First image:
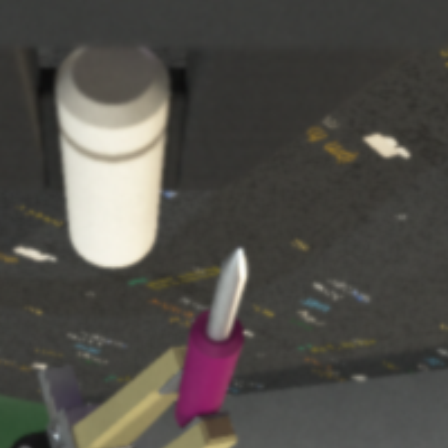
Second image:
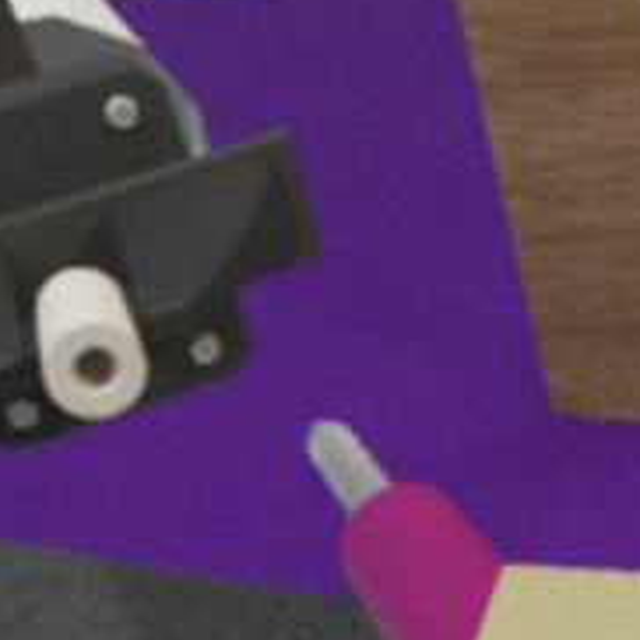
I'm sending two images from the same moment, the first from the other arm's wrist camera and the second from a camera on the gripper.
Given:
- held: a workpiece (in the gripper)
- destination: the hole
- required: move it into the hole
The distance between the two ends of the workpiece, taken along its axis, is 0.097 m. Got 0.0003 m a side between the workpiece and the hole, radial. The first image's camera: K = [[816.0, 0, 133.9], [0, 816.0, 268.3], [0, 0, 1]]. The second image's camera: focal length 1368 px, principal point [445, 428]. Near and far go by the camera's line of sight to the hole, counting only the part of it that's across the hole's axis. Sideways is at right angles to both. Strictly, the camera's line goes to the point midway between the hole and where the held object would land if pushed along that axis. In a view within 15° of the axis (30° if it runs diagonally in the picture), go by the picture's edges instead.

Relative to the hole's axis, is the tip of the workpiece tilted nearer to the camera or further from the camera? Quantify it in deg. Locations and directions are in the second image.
Further, 1°
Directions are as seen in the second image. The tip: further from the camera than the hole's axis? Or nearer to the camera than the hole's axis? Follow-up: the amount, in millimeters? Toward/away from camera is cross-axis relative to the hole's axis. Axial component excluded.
Further, 10.7 mm
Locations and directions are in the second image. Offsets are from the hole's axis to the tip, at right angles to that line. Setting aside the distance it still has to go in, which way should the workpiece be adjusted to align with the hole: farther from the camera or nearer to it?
Nearer
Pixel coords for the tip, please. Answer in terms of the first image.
[240, 248]
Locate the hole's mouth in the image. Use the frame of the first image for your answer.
[112, 228]
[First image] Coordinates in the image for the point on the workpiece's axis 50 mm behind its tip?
[211, 353]
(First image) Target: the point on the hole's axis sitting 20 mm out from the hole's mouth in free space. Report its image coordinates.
[113, 287]
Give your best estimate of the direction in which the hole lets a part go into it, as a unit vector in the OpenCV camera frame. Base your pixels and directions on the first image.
[0.02, -0.45, -0.89]
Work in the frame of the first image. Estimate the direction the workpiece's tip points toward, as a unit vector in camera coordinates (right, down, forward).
[0.02, -0.47, -0.88]
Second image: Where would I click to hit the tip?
[316, 425]
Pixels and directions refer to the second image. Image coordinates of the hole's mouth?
[95, 370]
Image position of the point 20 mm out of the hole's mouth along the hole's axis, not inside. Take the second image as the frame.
[106, 417]
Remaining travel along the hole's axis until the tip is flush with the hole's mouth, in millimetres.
22.4 mm
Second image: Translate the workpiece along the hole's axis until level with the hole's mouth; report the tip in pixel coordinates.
[281, 373]
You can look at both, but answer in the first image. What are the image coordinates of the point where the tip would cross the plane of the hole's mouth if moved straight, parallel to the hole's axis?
[260, 178]
